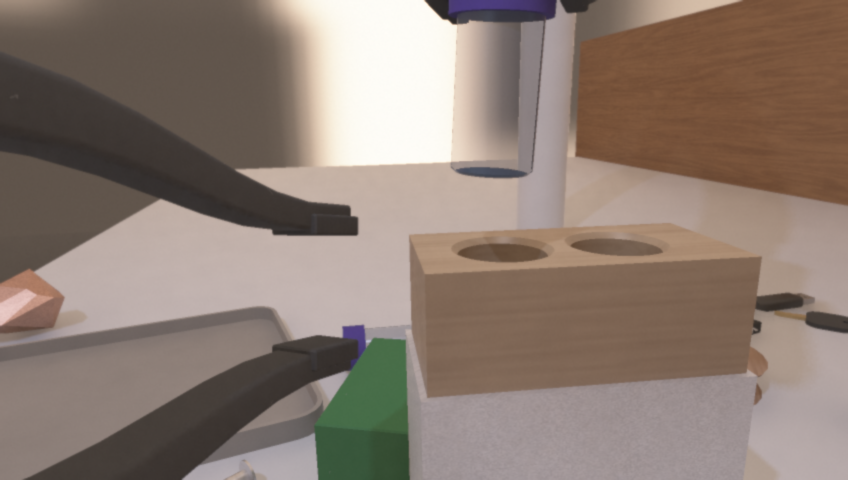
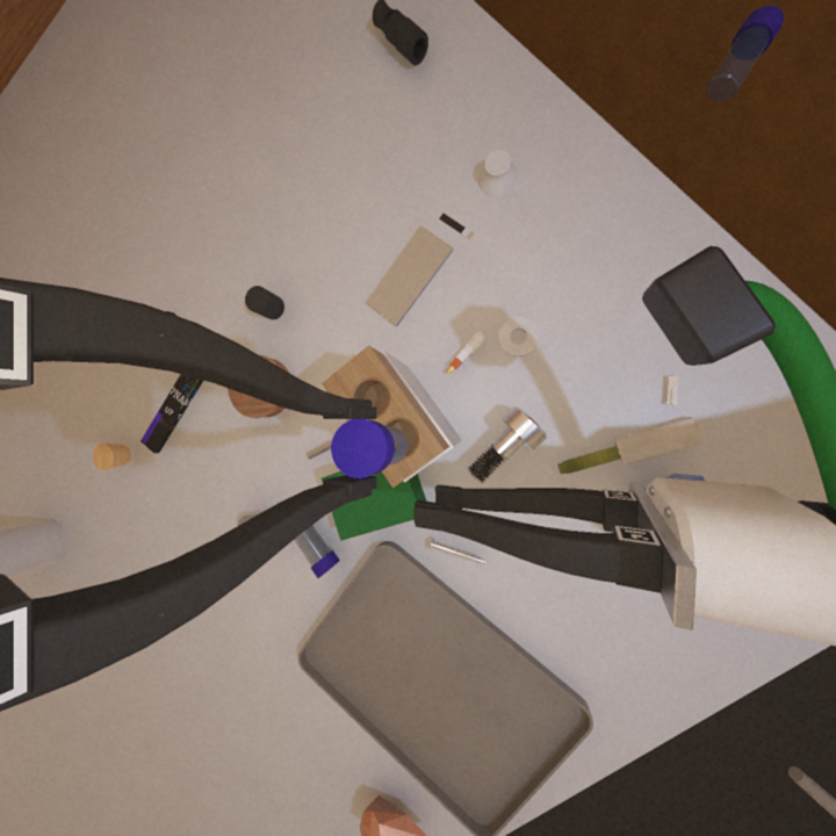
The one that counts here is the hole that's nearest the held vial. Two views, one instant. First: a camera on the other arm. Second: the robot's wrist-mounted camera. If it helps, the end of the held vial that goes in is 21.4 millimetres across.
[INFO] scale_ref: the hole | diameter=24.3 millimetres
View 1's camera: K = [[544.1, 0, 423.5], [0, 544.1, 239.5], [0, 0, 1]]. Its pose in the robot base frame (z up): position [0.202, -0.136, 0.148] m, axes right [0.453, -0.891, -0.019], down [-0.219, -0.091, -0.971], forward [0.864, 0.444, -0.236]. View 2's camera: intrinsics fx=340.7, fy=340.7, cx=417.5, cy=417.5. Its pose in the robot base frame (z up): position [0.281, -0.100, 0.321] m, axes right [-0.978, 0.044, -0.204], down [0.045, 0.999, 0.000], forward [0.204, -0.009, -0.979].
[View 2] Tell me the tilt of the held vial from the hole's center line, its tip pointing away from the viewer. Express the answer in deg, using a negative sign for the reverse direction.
1
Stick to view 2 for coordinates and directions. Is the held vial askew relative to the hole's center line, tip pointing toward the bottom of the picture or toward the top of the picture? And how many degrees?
Down, 3 degrees
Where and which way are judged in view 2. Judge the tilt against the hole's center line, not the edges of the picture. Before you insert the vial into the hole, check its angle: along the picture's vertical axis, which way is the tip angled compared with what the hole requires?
Down
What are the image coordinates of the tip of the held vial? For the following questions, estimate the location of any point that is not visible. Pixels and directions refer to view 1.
[491, 172]
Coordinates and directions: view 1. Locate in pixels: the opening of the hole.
[502, 248]
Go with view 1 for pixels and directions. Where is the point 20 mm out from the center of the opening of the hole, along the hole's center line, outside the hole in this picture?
[503, 174]
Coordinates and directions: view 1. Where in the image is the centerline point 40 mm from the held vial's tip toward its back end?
[501, 8]
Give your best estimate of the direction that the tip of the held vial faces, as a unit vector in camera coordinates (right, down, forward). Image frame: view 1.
[-0.03, 0.96, 0.27]
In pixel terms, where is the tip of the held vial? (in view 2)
[390, 446]
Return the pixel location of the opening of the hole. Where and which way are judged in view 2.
[398, 438]
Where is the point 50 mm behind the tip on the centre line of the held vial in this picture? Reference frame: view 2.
[359, 448]
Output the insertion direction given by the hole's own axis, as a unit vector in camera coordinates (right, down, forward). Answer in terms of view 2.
[0.20, 0.00, 0.98]
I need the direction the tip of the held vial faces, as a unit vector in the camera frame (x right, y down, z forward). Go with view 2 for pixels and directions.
[0.20, 0.06, 0.98]
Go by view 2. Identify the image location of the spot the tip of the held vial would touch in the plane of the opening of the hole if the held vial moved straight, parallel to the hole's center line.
[399, 443]
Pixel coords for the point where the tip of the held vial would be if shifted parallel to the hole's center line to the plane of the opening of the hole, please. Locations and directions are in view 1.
[490, 248]
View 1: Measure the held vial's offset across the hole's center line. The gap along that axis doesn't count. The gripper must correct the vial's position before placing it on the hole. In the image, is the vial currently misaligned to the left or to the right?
To the left
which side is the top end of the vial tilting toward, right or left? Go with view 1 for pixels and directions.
right
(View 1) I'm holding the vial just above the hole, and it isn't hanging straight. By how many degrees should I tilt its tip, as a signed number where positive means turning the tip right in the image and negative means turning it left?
3°
